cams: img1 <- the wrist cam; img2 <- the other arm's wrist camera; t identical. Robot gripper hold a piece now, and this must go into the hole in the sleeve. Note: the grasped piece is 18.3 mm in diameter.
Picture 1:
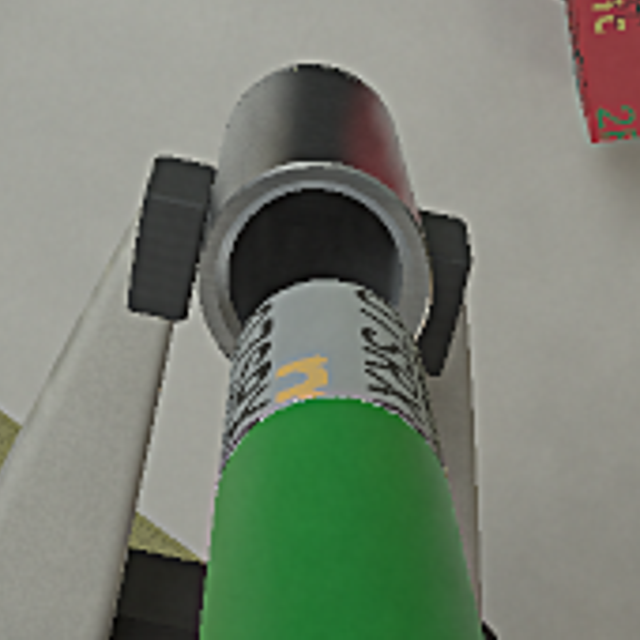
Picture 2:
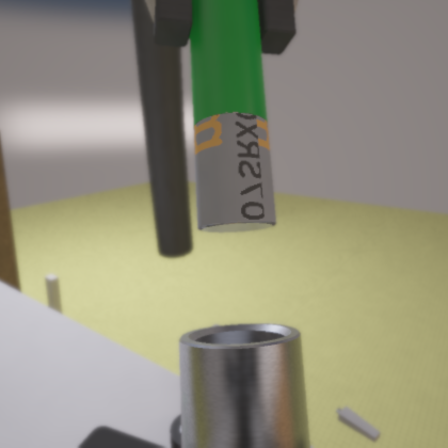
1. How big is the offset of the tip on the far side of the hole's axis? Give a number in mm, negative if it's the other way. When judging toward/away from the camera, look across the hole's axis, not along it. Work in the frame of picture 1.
0.0
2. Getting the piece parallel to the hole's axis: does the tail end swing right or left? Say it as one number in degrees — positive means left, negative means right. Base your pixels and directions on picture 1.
0
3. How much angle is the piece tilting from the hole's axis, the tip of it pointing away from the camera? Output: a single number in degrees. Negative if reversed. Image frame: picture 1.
2
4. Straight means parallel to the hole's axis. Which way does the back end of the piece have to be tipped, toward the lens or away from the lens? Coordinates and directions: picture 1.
Away from the lens
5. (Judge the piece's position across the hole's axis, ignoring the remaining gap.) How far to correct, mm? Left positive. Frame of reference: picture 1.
0.8 mm
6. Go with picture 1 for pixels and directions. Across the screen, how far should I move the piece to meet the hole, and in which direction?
0.8 mm to the left
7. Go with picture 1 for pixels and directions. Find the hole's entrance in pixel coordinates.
[314, 280]
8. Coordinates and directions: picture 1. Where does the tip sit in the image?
[326, 376]
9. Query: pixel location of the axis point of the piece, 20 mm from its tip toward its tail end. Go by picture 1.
[332, 487]
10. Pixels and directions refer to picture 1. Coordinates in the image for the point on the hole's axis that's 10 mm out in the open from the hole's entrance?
[316, 318]
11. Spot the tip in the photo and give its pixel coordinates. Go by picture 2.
[237, 228]
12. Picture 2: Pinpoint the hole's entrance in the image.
[239, 332]
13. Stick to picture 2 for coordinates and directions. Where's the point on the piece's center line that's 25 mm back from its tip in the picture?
[230, 126]
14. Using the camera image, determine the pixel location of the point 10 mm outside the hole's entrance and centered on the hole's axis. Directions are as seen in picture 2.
[236, 286]
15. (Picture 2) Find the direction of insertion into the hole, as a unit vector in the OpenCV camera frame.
[0.05, 0.98, -0.18]
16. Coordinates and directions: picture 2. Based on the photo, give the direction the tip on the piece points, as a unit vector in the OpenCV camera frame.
[0.06, 0.98, -0.21]
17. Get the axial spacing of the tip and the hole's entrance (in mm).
22.9
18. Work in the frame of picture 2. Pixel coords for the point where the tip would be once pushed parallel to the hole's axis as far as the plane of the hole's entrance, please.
[243, 332]
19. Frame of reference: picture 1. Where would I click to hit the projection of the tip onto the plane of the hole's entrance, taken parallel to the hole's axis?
[322, 280]
